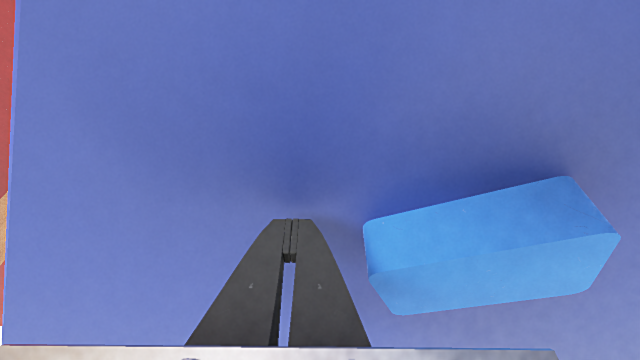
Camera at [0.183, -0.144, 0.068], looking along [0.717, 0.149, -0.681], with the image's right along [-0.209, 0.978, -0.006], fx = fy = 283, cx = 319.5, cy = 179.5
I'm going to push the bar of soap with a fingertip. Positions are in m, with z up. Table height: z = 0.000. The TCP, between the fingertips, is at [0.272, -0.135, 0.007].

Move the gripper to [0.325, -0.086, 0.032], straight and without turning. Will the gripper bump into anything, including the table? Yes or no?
No

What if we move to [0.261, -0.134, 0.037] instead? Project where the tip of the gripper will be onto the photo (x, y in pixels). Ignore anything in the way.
[297, 291]
